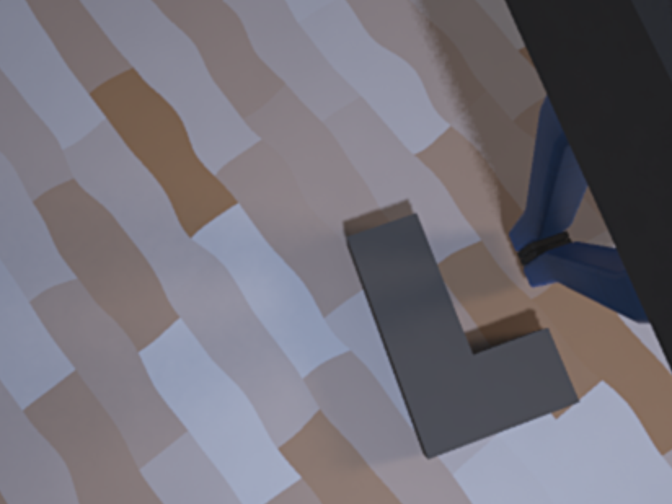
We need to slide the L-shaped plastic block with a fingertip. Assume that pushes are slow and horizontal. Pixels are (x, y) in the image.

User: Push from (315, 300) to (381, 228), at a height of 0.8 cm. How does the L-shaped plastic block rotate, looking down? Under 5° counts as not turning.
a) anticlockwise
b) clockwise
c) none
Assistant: b
